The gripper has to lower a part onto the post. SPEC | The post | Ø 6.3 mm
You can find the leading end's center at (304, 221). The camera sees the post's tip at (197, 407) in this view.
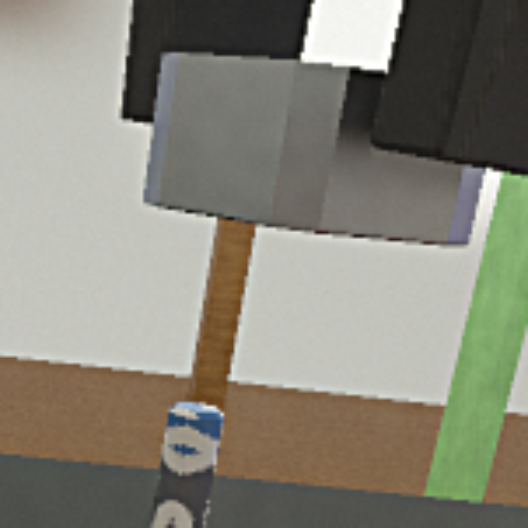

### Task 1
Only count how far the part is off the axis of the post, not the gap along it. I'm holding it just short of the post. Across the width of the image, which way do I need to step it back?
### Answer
To the left.
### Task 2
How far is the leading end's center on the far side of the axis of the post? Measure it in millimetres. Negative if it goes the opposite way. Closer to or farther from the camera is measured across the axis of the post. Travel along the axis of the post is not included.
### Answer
-4.3
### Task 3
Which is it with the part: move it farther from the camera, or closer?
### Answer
Move it farther from the camera, 4.3 mm.
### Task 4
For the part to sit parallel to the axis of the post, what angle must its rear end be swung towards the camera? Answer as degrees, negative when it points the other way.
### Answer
-1
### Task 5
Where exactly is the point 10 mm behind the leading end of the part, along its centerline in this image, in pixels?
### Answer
(323, 119)
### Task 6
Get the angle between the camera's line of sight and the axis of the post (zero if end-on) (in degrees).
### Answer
79
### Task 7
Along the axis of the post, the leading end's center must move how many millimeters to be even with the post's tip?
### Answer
21.9 mm
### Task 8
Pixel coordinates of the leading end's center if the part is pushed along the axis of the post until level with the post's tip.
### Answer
(265, 426)
